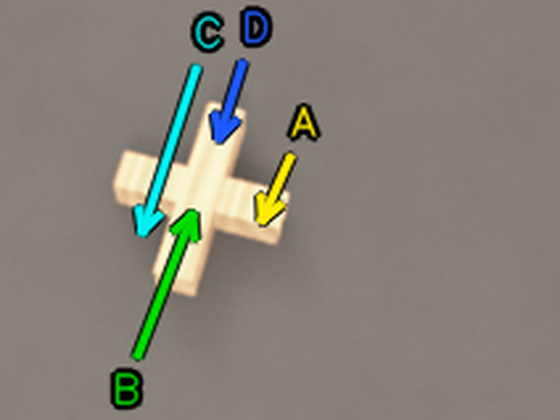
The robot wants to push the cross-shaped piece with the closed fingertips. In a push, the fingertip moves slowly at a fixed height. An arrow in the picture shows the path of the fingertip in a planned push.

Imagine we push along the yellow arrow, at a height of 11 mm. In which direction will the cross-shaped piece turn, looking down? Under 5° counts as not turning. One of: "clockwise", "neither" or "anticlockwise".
clockwise
